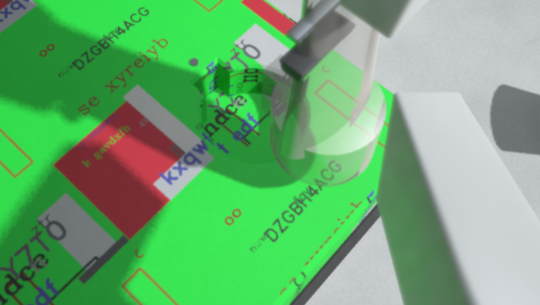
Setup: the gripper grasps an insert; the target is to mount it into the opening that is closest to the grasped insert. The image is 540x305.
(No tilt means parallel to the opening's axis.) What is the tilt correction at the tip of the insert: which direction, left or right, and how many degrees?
Left, 3°

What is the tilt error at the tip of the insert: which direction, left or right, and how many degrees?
Right, 3°

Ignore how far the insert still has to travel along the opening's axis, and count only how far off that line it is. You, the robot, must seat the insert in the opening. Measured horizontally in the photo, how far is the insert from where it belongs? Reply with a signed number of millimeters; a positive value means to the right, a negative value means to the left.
+14.7 mm

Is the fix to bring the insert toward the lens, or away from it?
Away from the lens, 9.0 mm.

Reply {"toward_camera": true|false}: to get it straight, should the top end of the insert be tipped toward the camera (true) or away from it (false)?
{"toward_camera": true}

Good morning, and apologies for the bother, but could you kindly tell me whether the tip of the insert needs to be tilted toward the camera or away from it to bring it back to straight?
Away
